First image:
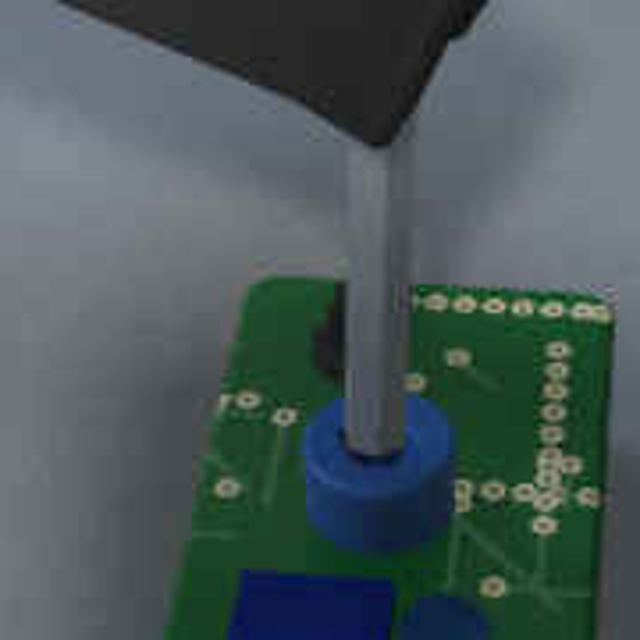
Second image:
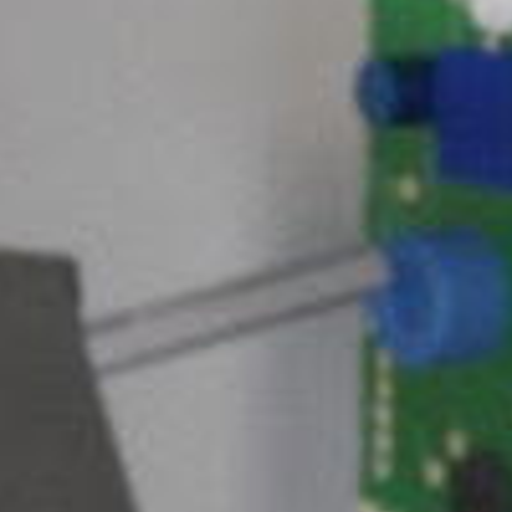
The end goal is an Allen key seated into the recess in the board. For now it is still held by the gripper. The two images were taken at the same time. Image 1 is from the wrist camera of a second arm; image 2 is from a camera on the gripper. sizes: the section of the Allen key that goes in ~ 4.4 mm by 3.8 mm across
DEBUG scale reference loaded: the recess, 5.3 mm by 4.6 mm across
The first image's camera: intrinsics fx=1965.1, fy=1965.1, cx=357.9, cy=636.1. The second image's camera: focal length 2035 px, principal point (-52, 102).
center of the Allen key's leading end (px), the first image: (374, 441)
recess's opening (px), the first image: (379, 437)
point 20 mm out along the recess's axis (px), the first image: (372, 205)
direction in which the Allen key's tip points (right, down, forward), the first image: [-0.02, 0.78, 0.63]
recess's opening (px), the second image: (401, 299)
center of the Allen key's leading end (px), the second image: (376, 266)
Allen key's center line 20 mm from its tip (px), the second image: (147, 334)
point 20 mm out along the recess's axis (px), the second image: (173, 317)
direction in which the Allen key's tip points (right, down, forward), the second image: [0.92, -0.23, 0.31]
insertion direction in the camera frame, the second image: [0.93, -0.03, 0.36]
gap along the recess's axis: 2 mm
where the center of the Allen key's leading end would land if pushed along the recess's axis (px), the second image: (402, 265)
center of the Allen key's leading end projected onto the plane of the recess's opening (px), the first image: (375, 466)

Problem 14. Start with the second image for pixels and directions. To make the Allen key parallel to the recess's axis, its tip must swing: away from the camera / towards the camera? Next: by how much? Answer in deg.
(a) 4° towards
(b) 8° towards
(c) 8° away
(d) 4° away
d

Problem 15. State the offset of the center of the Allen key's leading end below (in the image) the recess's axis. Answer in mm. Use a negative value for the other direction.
-3

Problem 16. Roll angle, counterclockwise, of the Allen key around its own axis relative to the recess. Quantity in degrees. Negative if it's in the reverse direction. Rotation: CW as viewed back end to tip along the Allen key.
-16

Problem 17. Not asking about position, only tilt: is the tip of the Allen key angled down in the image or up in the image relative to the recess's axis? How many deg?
up, 11°

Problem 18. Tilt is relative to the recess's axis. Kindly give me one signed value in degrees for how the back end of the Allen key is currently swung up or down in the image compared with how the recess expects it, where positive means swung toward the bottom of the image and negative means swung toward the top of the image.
+11°

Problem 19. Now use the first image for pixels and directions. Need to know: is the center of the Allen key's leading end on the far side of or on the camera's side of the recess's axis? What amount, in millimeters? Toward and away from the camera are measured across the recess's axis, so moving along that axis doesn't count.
camera's side, 3 mm

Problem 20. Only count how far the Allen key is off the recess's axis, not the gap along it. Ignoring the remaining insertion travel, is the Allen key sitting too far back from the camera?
No.

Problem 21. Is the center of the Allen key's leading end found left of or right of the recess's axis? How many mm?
0 mm

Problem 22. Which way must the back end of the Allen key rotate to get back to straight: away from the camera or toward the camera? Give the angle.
Toward the camera, 11°

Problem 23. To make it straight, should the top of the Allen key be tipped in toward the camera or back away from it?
It should be tipped 11 degrees in toward the camera.
